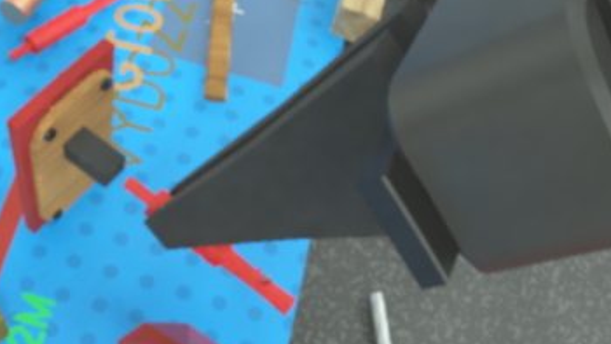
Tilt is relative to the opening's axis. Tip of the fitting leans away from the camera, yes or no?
No
